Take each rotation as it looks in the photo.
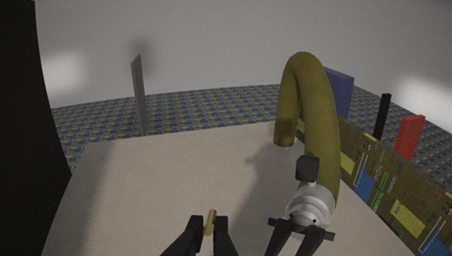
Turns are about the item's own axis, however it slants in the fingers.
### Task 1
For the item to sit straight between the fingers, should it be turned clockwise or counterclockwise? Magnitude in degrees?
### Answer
counterclockwise, 22.8°
